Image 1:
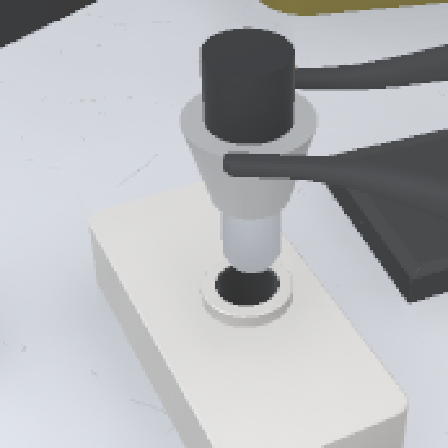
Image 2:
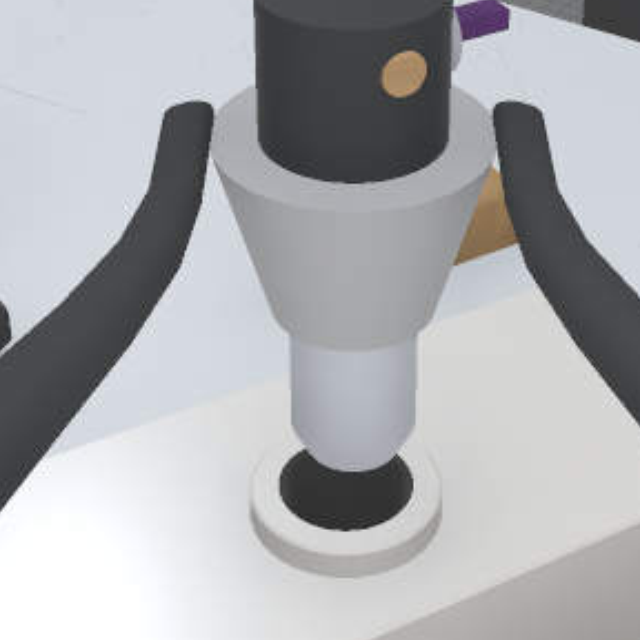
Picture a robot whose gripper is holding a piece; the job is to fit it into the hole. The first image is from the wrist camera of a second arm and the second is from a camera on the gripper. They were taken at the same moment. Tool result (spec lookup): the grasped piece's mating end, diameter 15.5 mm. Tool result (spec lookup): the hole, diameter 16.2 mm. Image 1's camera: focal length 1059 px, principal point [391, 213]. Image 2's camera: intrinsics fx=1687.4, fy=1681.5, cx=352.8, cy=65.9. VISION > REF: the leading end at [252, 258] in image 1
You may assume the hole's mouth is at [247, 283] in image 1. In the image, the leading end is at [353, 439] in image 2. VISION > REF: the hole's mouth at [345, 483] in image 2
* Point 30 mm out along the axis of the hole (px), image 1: [245, 196]
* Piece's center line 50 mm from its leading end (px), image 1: [248, 100]
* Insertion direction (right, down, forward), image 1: [-0.07, 0.78, 0.63]
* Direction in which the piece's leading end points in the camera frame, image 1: [-0.07, 0.78, 0.63]
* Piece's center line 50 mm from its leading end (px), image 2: [353, 92]
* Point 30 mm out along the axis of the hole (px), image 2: [345, 292]
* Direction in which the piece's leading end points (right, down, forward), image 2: [0.00, 0.88, 0.47]
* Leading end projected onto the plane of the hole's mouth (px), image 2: [353, 490]
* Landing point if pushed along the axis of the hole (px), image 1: [252, 281]
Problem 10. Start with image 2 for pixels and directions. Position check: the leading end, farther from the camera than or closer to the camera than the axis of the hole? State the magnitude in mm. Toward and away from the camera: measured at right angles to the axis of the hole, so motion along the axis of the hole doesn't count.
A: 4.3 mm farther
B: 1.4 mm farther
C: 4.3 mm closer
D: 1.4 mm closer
D
